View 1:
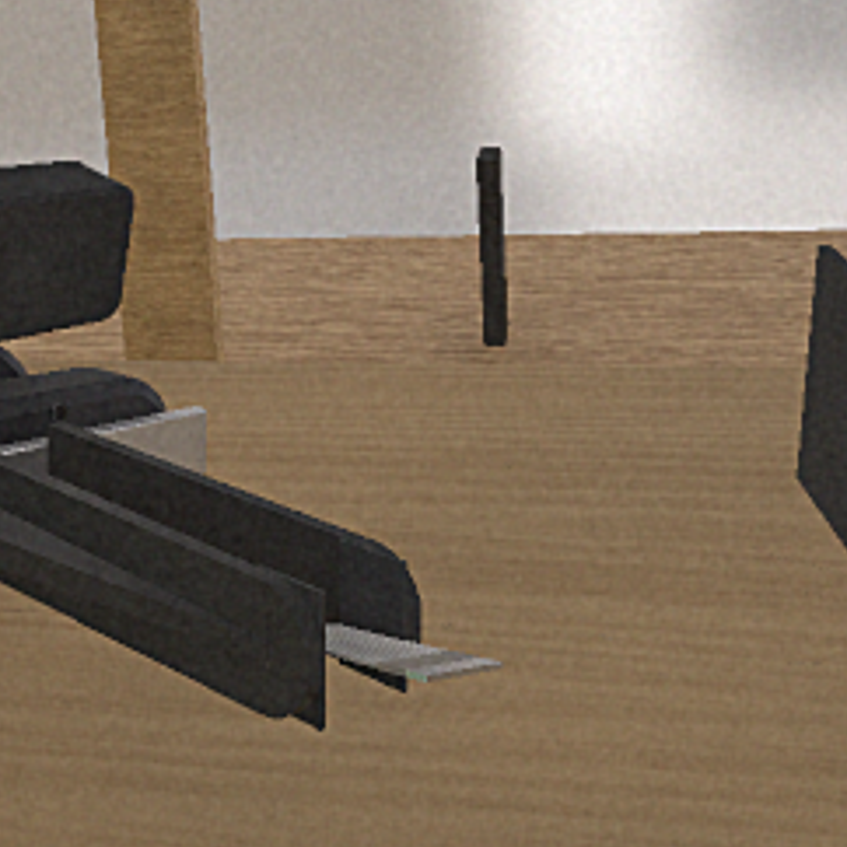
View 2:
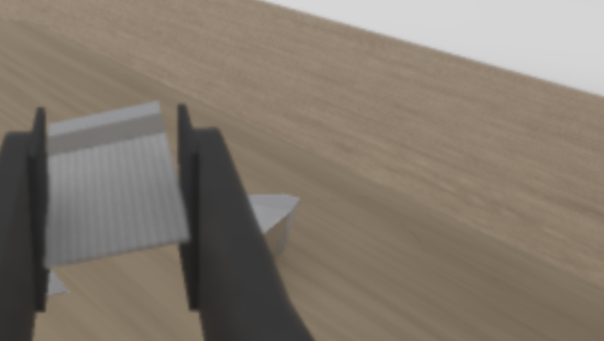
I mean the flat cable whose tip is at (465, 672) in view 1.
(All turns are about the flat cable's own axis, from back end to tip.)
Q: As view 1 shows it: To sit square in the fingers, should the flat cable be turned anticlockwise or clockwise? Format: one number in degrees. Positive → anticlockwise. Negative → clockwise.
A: 11
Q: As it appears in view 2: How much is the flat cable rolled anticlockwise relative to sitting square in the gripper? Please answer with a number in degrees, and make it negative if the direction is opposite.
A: 11
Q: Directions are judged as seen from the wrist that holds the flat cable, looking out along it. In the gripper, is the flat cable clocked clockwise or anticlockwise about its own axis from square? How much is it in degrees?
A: Anticlockwise, 11°
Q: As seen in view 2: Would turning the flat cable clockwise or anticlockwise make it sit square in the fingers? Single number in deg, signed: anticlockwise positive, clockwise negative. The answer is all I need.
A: -11
